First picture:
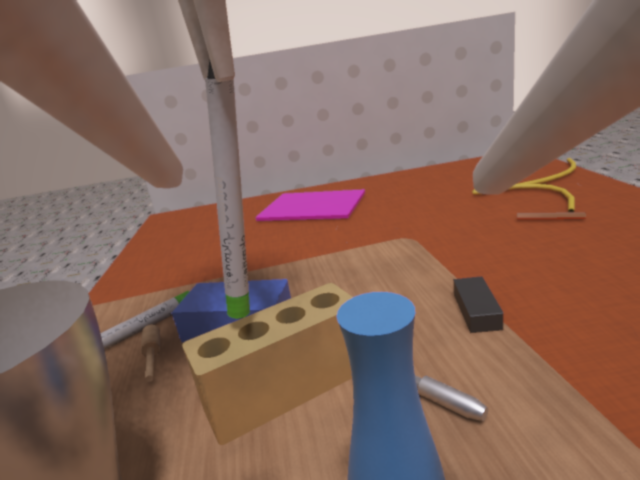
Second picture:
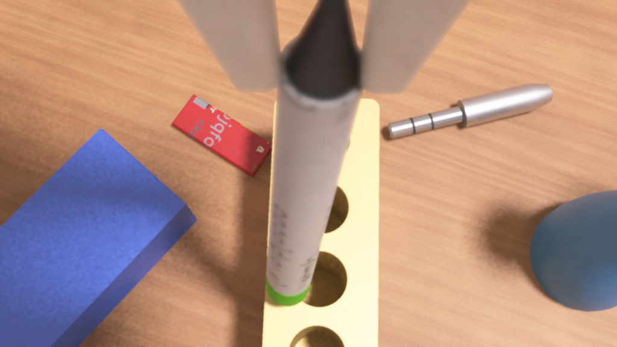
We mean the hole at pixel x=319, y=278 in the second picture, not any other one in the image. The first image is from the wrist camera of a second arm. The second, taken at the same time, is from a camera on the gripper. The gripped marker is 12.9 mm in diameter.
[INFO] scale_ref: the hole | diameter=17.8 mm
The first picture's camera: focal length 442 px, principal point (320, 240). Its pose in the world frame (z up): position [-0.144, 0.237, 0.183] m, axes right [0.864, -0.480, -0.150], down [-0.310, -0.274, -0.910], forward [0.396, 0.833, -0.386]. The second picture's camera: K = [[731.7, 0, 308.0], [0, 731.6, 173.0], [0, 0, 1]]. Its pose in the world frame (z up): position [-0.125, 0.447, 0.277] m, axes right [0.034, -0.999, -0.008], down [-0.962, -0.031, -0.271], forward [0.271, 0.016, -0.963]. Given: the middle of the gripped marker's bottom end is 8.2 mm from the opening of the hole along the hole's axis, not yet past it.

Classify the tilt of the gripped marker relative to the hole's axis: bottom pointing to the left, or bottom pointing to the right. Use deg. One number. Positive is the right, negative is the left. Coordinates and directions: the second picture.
-4.3
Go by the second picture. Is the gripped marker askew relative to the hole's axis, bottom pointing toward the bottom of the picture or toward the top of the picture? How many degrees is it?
down, 7.5 degrees
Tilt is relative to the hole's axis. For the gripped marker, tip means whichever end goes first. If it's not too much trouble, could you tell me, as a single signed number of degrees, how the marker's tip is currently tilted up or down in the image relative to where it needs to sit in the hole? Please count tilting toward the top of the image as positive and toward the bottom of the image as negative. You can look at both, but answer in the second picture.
-7.5°
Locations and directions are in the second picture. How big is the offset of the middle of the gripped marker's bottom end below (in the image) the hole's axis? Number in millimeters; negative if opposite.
+3.3
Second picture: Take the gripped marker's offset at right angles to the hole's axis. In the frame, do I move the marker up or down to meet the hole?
up
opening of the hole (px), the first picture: (253, 330)
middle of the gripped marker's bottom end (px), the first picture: (238, 313)
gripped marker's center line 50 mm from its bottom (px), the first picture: (232, 231)
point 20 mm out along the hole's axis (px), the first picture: (246, 299)
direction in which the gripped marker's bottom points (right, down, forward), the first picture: [0.00, 0.92, 0.39]
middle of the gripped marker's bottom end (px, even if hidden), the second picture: (287, 286)
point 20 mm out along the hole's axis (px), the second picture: (319, 269)
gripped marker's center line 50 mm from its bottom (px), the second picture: (296, 233)
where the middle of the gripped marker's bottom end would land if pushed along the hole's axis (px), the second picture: (288, 289)
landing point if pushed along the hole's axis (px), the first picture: (241, 325)
